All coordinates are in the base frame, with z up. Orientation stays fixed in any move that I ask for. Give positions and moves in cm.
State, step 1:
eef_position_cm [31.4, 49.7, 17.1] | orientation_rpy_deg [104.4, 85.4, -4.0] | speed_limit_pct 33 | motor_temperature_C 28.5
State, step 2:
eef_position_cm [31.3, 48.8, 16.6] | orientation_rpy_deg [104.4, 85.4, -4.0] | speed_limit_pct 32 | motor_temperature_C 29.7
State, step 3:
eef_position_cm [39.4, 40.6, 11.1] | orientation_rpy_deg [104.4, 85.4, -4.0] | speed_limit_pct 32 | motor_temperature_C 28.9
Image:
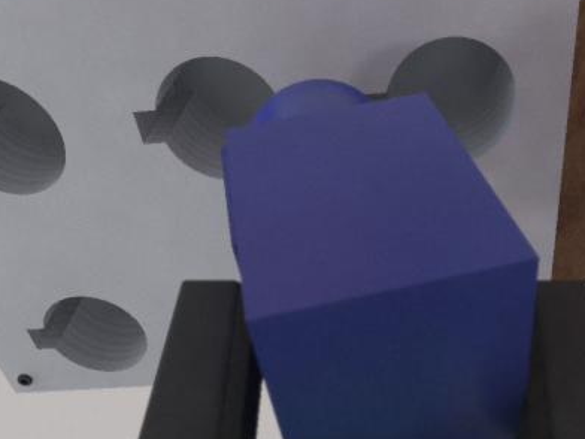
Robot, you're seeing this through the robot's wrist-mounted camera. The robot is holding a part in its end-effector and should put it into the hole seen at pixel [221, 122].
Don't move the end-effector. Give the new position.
[39.4, 40.6, 11.1]
